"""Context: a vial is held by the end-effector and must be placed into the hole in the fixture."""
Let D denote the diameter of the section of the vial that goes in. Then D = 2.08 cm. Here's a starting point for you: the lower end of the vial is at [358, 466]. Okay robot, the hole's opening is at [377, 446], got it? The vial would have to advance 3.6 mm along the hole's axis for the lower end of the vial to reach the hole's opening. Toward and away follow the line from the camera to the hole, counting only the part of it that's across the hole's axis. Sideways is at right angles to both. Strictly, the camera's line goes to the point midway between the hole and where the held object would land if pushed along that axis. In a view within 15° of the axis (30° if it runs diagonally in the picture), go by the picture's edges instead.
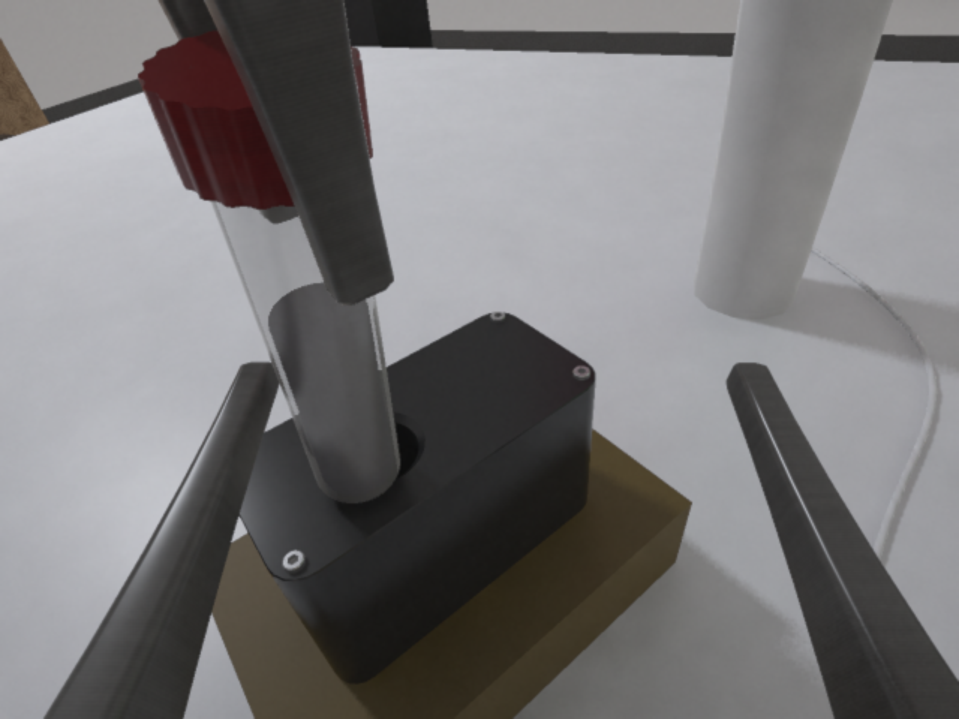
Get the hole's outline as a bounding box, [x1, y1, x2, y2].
[336, 417, 417, 480]
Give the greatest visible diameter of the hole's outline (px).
83 px
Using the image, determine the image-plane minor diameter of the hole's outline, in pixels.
60 px
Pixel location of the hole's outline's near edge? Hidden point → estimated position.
[387, 476]
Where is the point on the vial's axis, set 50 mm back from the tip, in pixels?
[321, 324]
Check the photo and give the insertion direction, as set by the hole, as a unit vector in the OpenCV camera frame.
[0.08, 0.76, 0.65]
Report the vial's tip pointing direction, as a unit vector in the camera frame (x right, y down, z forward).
[-0.03, 0.66, 0.75]
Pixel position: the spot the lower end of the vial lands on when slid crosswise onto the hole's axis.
[374, 437]
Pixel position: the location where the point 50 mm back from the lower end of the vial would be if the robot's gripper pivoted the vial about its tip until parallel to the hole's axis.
[299, 302]
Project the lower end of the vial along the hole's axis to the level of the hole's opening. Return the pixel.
[361, 475]
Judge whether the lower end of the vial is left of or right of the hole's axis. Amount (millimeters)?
left, 6 mm
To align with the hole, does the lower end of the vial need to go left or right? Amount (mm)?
right, 6 mm
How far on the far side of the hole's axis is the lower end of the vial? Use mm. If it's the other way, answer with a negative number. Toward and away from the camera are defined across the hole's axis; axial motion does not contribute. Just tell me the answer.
-8
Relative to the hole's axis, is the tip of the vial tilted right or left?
left
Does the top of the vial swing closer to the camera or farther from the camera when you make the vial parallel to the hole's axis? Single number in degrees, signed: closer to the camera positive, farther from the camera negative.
-10
